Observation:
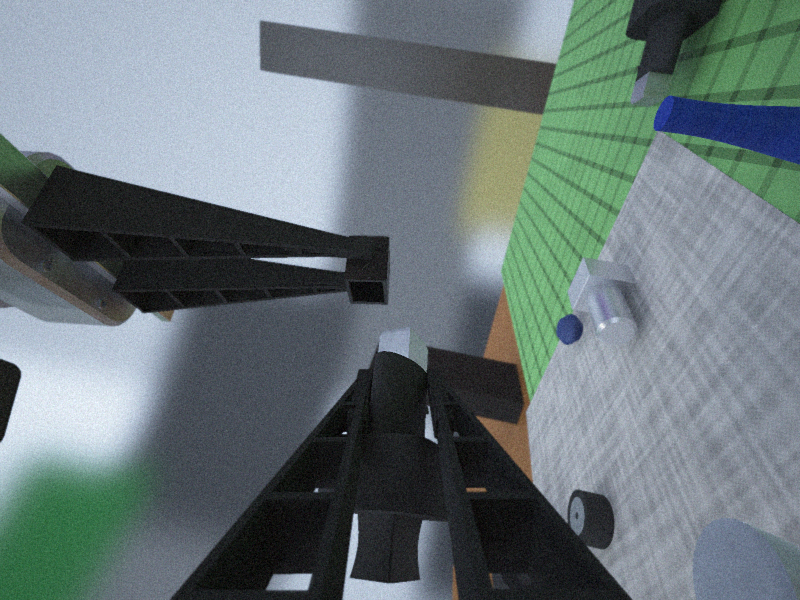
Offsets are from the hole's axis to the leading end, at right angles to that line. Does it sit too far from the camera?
No.

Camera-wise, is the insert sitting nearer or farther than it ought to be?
nearer

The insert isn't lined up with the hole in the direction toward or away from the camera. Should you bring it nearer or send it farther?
Farther

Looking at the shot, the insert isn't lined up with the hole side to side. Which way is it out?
Right

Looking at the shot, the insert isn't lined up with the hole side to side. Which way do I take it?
Left

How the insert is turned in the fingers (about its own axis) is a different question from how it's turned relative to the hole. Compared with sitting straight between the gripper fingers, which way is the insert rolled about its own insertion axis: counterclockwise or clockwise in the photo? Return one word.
counterclockwise

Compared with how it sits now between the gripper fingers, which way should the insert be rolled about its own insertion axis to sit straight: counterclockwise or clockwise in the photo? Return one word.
clockwise

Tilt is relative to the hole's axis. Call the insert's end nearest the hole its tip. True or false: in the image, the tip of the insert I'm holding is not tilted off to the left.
True

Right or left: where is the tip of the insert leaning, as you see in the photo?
right

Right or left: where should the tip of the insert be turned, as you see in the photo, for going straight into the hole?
left

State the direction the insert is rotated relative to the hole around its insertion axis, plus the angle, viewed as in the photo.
counterclockwise, 25.5°

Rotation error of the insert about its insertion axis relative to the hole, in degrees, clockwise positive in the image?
-25.5

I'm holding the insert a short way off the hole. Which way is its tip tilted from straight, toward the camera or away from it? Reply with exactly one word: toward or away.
away

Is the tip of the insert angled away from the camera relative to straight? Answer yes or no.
yes
